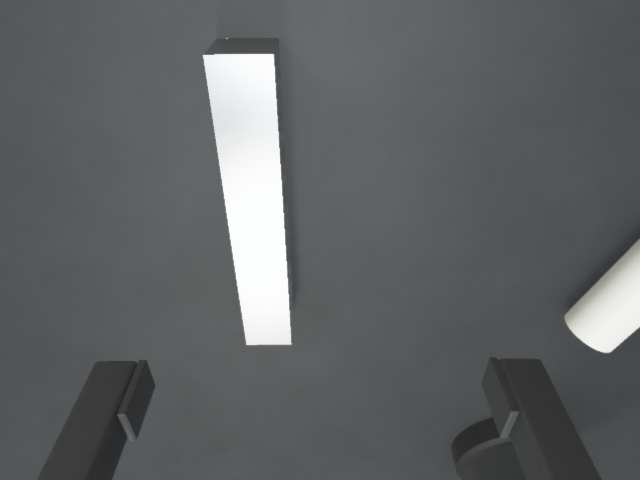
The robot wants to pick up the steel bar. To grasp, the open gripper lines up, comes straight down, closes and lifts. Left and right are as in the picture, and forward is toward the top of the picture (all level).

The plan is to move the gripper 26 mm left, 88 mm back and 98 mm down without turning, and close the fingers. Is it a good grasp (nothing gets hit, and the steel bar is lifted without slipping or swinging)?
No
